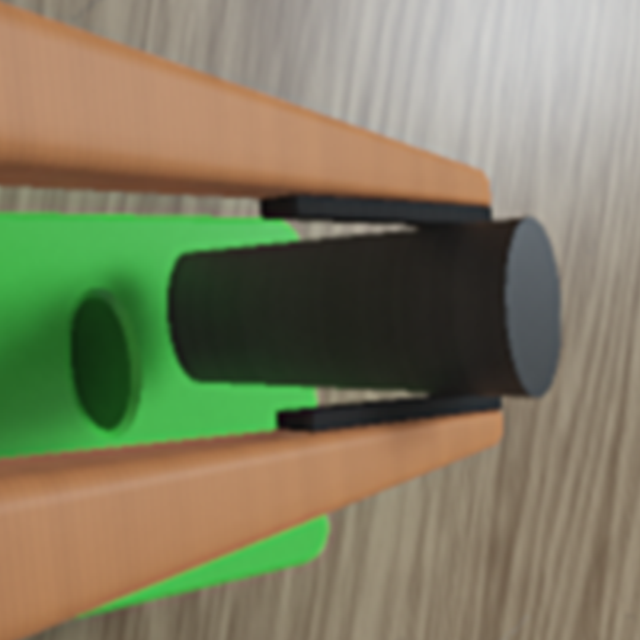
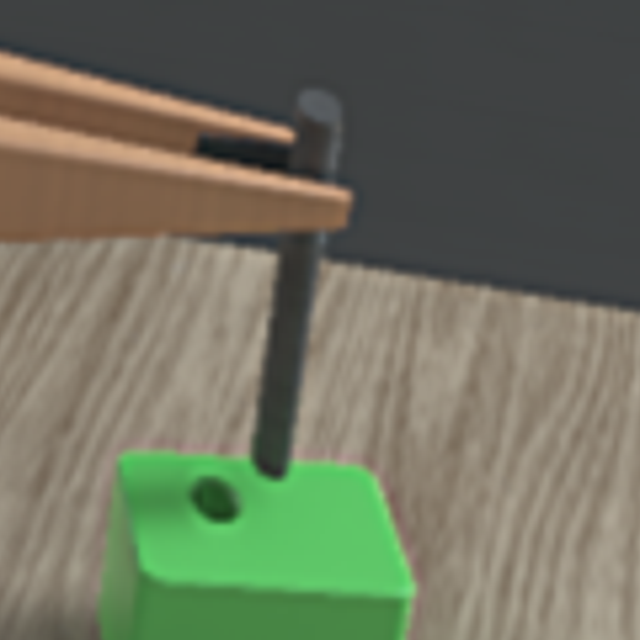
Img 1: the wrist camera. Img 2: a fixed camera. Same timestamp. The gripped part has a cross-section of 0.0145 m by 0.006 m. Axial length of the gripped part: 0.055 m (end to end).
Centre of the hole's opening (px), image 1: [104, 364]
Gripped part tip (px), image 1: [193, 317]
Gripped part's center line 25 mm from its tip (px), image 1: [322, 314]
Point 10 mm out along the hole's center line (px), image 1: [148, 365]
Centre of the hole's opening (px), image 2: [215, 499]
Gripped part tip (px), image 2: [270, 460]
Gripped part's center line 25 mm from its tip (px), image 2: [292, 302]
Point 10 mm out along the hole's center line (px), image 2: [223, 437]
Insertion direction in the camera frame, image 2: [-0.12, 0.91, 0.40]
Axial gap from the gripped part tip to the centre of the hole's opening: 4.8 mm
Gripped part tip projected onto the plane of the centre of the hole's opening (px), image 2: [265, 489]
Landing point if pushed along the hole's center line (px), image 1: [172, 318]
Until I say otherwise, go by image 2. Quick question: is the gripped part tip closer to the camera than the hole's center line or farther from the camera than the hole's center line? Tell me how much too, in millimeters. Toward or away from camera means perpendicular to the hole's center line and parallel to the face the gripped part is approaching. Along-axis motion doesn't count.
5.8 mm farther
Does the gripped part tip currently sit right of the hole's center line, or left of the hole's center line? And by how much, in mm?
7.0 mm right
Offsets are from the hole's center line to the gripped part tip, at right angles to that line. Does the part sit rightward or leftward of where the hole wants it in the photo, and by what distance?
Rightward, 7.0 mm
